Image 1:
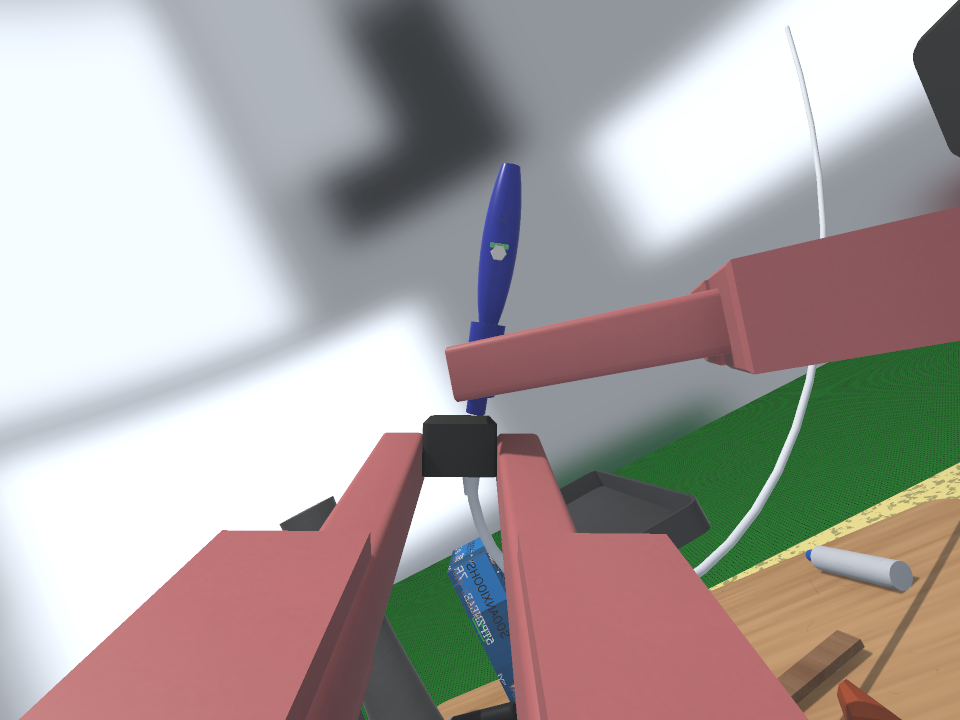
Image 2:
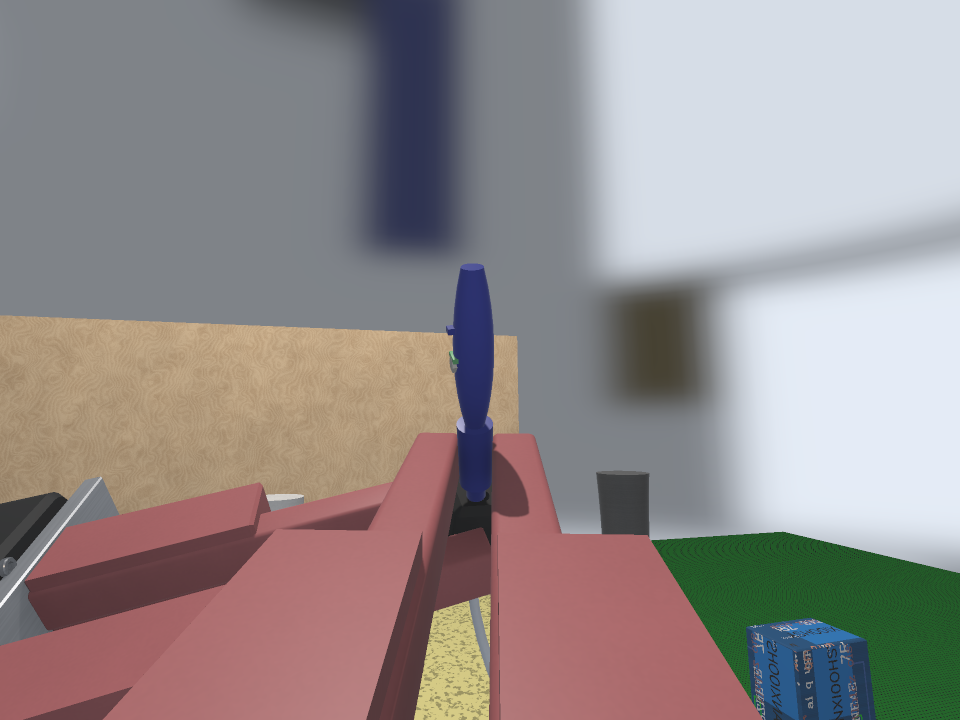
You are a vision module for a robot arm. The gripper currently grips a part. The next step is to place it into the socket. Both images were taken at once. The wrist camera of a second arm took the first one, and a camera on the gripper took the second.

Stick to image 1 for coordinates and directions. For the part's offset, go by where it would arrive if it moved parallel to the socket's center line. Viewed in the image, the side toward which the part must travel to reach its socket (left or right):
Left
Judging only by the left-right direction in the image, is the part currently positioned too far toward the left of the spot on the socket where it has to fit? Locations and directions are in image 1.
No
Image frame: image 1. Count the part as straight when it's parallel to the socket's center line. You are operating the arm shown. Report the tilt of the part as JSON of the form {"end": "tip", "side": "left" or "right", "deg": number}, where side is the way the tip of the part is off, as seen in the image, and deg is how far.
{"end": "tip", "side": "left", "deg": 7}
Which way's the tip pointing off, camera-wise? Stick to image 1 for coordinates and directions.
Away from the camera.
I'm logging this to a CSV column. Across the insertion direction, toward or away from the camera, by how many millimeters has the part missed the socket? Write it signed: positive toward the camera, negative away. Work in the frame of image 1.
1.5
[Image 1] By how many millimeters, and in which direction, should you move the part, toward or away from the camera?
1.5 mm away from the camera
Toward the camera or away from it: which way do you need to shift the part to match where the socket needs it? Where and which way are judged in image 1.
Away
